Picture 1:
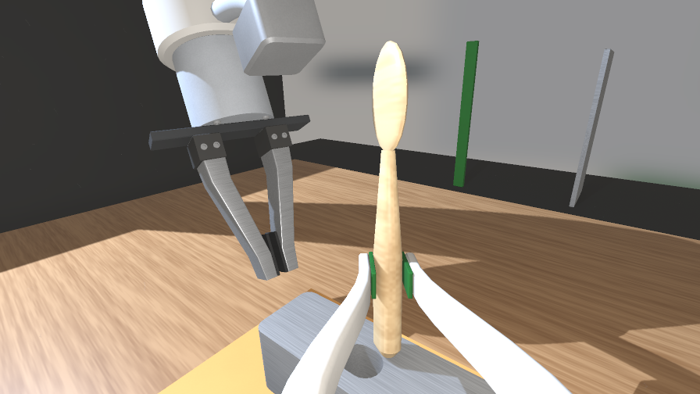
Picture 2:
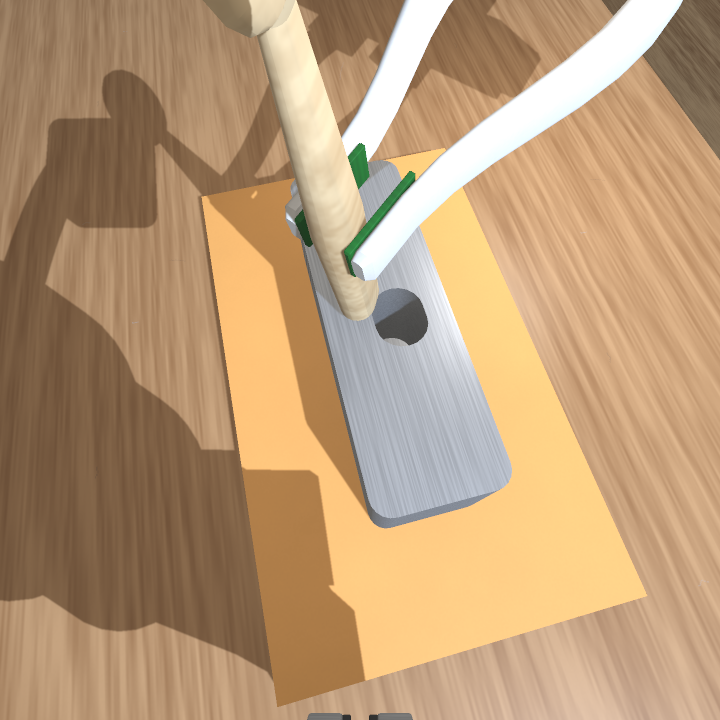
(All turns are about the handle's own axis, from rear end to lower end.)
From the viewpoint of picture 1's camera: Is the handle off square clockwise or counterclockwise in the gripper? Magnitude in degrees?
22 degrees counterclockwise
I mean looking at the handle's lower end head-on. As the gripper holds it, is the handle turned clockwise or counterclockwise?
clockwise
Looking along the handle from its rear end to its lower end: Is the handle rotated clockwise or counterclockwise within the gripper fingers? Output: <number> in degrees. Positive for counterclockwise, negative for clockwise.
22
